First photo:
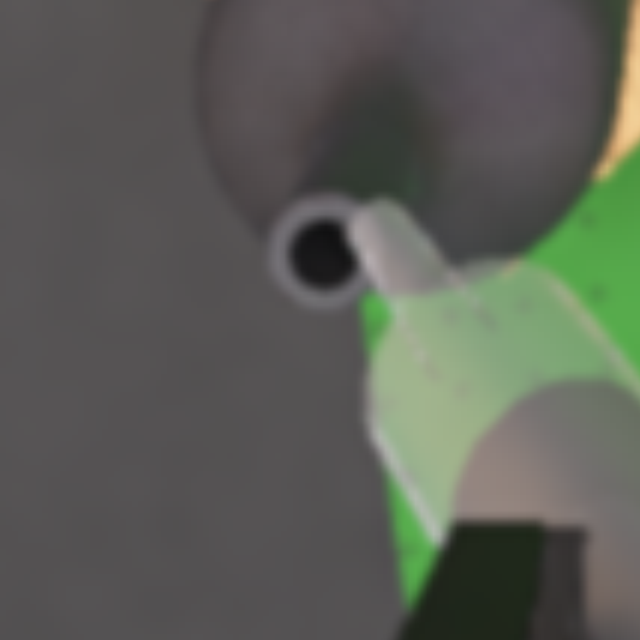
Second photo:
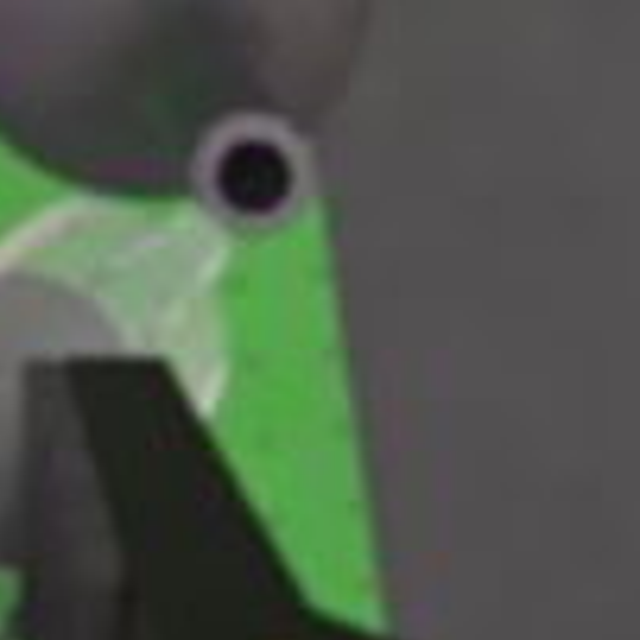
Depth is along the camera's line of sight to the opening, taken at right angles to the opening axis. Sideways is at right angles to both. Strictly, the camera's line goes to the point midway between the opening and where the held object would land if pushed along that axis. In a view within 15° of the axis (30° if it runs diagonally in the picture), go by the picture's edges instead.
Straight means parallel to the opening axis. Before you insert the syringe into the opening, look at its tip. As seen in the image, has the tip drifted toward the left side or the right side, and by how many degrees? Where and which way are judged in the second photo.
The right side, 21 degrees
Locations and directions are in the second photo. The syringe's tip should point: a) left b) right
a
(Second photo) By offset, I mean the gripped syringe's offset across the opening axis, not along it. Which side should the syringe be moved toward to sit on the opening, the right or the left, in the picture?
right
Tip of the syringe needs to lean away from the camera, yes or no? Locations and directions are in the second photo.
No
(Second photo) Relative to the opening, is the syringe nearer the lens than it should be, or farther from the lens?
Farther
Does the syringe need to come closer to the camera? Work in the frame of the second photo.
Yes.
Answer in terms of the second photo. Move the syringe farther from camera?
No
